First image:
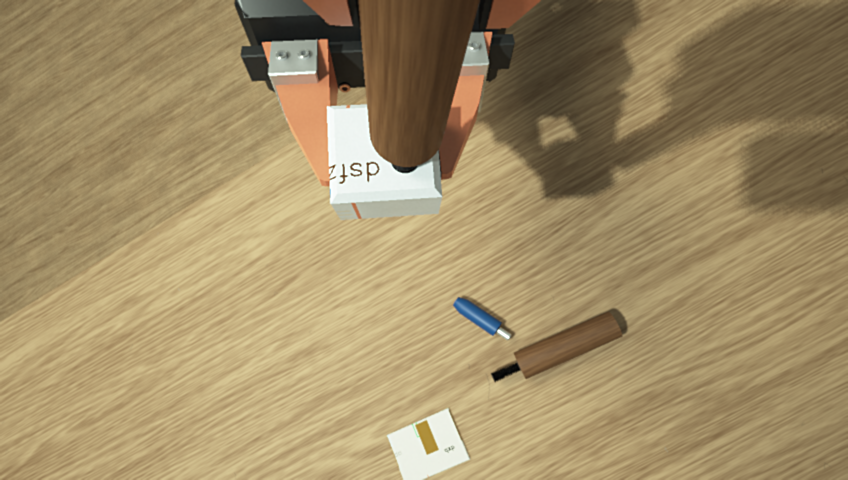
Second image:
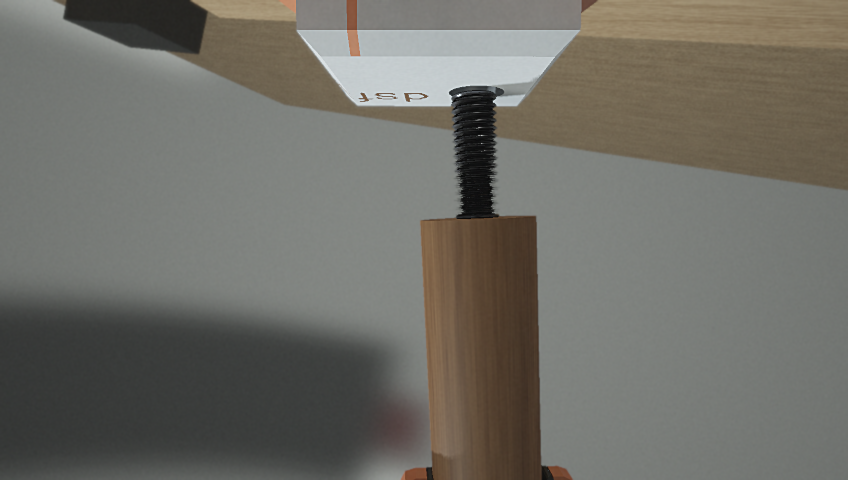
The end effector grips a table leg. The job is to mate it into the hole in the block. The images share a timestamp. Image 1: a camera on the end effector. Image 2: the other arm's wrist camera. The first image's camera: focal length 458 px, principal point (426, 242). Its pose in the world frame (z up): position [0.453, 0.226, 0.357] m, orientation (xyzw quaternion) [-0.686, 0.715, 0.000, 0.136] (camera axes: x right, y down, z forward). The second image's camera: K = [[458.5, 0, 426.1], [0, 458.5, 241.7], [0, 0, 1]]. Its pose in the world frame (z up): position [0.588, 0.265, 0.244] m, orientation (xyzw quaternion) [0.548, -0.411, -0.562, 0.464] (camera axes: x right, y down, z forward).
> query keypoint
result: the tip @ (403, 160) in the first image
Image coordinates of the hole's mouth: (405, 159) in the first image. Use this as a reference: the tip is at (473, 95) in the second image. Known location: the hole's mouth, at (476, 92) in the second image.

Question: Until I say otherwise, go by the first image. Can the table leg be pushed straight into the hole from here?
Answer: Not yet. Tilt the table leg's rear end 3 degrees to the left, pivoting on its tip. Then push it straight in.
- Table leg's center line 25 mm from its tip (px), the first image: (406, 125)
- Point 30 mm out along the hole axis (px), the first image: (403, 115)
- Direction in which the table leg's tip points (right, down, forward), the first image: [-0.08, 0.19, 0.98]
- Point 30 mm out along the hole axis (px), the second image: (473, 266)
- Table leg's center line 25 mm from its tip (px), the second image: (478, 239)
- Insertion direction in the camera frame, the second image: [0.01, -1.00, -0.07]
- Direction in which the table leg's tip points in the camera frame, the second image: [-0.04, -1.00, -0.07]
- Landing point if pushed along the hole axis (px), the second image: (473, 93)
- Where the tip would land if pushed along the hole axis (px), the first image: (403, 160)
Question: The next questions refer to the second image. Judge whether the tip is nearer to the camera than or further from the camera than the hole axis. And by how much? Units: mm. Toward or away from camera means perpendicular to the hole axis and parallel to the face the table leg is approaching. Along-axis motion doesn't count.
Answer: 0.4 mm further
